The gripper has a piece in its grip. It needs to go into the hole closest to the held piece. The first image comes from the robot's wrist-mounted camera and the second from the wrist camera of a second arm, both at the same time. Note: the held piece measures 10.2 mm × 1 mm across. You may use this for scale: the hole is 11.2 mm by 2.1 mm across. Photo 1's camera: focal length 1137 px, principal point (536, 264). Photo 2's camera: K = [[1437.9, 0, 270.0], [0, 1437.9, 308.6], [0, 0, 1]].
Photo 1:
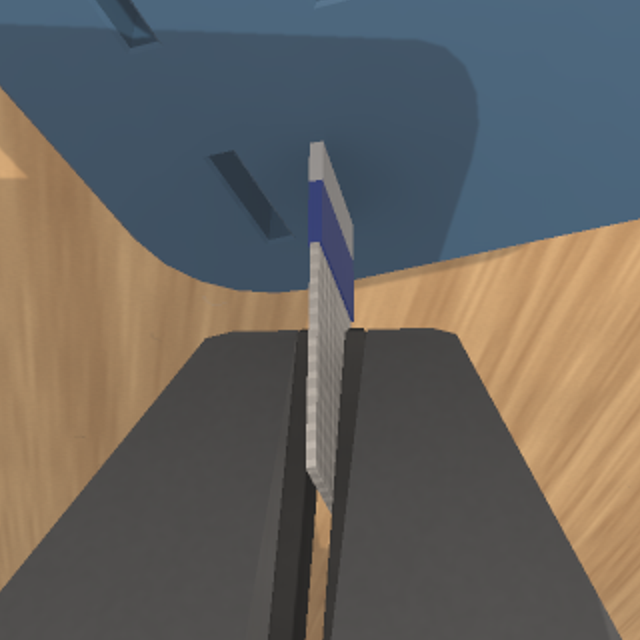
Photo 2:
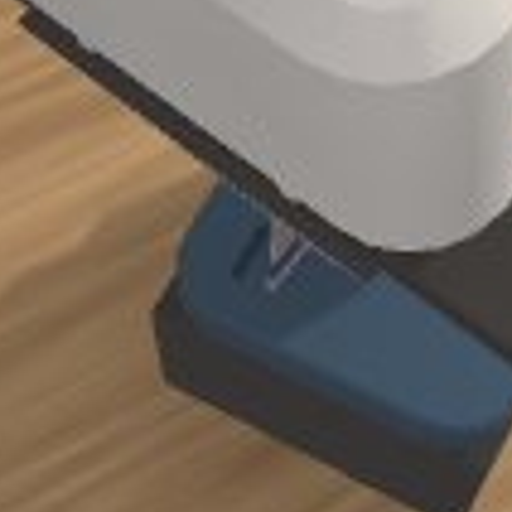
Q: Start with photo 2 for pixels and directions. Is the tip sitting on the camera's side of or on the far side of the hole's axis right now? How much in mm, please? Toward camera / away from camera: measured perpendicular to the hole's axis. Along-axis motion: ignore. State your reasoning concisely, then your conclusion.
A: Photo 2: tip at (287, 267), hole at (252, 250)
Photo 1: tip at (332, 186), hole at (251, 200)
Let g be the gap along the axis, d the offset away from photo 2's camera, and s the offset to the right in photo 2
s ≈ 6.0 mm
In photo 2 it looks -3.1 mm out along the axis: 0.45 g + 0.9 d - 0.02 s = -3.1
In photo 1 it looks -1.8 mm out along the axis: 0.77 g - 0.35 d - 0.54 s = -1.8
Solving: g = 0.3 mm, d = -3.5 mm
Answer: 3.5 mm to the camera's side

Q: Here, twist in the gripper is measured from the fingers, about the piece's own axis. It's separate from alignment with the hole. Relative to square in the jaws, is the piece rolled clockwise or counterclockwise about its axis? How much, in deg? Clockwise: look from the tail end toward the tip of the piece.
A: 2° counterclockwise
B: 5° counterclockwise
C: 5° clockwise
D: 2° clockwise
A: B

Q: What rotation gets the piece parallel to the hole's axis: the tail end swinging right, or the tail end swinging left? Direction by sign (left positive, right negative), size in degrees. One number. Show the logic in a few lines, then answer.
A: Tip at (287, 267)
10 mm back along its center line: (290, 240)
If it were straight, that would be at (288, 240)
The difference has a component of 2.3 px right
At about 6.22 px/mm, that's 2.3 / 6.22 = 0.4 mm
Its tail end leans asin(0.4 / 10) = 2° that way, so its tip points left
Answer: 2

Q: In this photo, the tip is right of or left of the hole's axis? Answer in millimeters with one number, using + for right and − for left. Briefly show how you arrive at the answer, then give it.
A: Tip at (287, 267), hole at (252, 250)
Gap along the axis ≈ 0.3 mm
Pushed straight in, it lands at (287, 268)
Its miss has a component of 35.5 px right
Scale that way ≈ 5.96 px/mm
Offset = 35.5 / 5.96 = 6.0 mm
Answer: 6.0

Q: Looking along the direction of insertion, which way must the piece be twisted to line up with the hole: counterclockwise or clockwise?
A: counterclockwise

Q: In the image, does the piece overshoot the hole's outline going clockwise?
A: Yes.
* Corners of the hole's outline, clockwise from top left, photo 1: (207, 158), (232, 153), (291, 237), (268, 242)
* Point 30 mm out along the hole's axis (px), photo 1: (220, 550)
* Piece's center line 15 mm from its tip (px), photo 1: (331, 339)
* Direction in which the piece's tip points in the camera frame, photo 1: [-0.11, -0.78, 0.62]
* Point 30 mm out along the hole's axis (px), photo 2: (249, 160)
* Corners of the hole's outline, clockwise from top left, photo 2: (262, 221), (273, 226), (241, 279), (230, 274)
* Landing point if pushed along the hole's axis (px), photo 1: (332, 183)

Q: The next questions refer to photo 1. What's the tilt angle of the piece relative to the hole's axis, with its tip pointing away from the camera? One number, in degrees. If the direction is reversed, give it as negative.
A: 2

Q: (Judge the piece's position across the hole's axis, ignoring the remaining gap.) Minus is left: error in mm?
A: 6.3 mm

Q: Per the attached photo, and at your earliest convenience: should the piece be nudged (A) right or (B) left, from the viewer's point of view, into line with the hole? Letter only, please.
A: B
